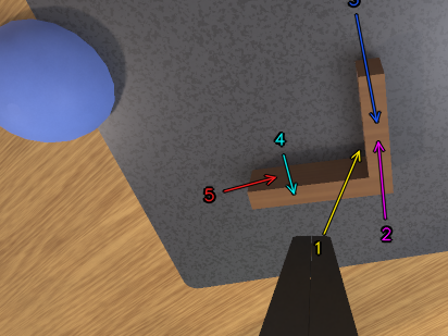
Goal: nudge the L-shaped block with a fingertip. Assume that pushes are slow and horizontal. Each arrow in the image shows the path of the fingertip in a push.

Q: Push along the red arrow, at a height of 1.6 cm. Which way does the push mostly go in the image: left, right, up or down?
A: right

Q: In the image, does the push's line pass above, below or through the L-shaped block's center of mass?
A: Through it

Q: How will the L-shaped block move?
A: It slides along with almost no turn.
